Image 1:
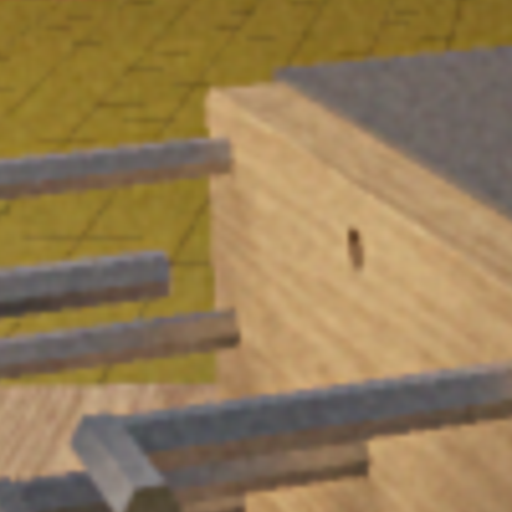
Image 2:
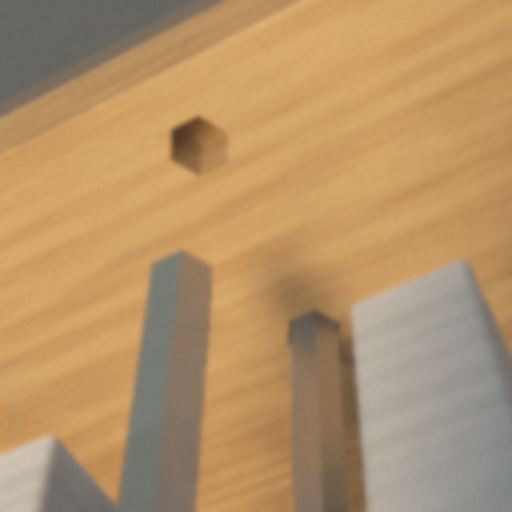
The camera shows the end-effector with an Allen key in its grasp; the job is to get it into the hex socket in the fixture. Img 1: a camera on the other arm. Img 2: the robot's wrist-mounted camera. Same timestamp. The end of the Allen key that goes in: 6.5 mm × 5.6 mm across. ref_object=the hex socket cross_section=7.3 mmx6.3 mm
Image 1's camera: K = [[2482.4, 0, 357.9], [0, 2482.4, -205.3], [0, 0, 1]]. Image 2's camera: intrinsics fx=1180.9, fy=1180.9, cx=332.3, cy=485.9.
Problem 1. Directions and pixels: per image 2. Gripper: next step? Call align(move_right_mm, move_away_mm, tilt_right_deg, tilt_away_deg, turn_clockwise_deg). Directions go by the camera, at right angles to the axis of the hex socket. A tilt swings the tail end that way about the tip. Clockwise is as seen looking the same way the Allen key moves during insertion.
align(0.2, -0.2, 0, 0, 0)
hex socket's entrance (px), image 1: (355, 250)
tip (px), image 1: (167, 273)
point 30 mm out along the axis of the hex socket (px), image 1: (142, 276)
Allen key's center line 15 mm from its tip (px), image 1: (57, 286)
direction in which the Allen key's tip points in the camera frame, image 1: [0.94, -0.06, 0.32]
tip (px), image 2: (182, 276)
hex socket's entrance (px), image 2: (199, 146)
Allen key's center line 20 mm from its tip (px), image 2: (167, 408)
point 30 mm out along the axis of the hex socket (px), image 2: (182, 295)
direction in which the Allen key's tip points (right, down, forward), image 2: [-0.03, -0.68, 0.74]
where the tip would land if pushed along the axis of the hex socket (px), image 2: (197, 147)
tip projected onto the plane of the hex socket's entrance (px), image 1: (354, 249)
